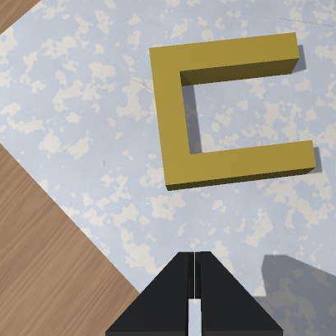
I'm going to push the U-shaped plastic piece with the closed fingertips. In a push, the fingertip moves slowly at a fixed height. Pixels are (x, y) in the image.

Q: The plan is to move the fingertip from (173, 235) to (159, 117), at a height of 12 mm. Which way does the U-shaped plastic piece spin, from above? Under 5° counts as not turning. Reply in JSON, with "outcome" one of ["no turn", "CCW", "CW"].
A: {"outcome": "CW"}

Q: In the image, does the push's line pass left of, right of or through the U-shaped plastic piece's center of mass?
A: Left of it

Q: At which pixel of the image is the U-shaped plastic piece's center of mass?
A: (217, 114)

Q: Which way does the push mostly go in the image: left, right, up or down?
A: up
